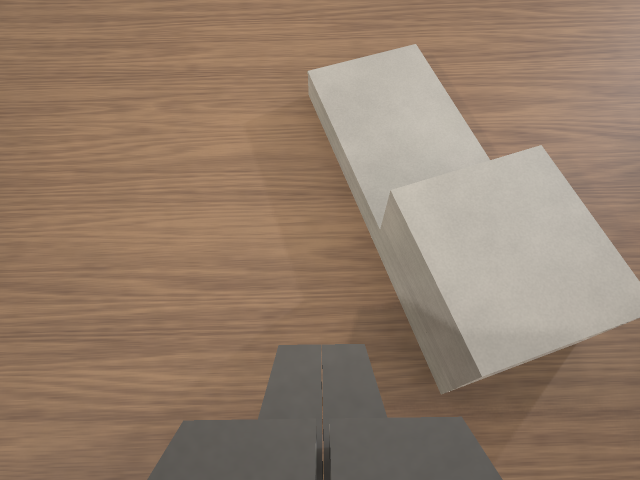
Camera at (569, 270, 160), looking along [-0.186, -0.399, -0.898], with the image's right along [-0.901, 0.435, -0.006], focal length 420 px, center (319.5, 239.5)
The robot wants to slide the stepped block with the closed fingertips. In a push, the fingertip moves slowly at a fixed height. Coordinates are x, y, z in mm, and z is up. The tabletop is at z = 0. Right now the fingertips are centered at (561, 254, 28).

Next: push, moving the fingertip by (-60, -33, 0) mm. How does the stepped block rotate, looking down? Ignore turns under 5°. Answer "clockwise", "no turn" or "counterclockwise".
no turn

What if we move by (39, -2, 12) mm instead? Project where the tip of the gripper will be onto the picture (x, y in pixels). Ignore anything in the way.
(182, 431)

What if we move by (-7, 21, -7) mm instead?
(375, 437)

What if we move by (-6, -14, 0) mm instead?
(317, 328)
